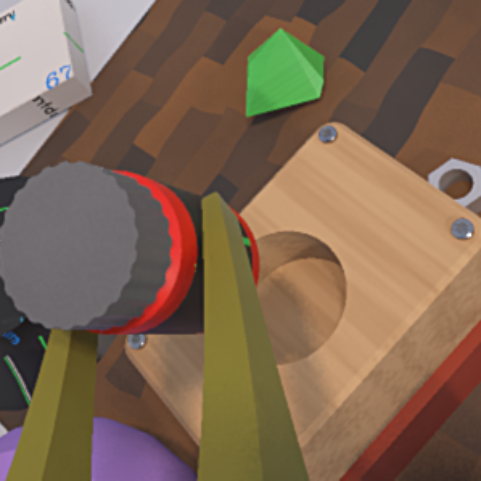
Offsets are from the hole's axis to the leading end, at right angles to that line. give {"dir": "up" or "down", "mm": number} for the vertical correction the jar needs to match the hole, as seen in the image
{"dir": "up", "mm": 11.0}

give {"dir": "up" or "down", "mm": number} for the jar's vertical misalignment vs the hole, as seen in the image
{"dir": "down", "mm": 11.0}

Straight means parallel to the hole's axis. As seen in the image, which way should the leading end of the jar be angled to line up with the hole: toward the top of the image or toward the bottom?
bottom

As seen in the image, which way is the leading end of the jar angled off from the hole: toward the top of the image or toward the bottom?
top

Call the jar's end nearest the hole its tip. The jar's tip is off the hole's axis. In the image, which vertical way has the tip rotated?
Up
